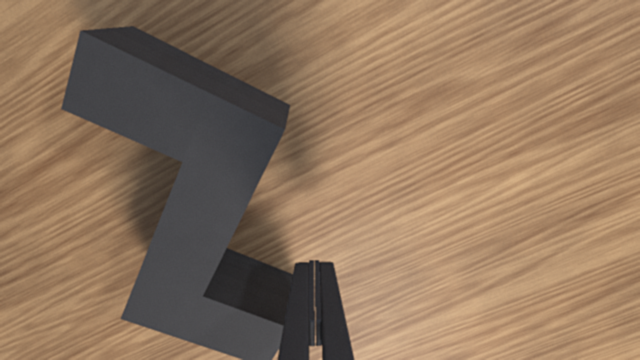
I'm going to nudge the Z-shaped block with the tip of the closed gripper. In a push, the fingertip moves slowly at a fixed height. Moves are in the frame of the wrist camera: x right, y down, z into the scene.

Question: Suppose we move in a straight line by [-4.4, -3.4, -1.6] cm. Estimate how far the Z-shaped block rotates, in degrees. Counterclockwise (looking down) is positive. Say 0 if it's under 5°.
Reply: 21

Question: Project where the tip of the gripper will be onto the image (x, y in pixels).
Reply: [187, 186]

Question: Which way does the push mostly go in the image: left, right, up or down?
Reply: left

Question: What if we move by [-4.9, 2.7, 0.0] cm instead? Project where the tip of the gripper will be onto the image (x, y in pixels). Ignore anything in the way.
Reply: [188, 341]
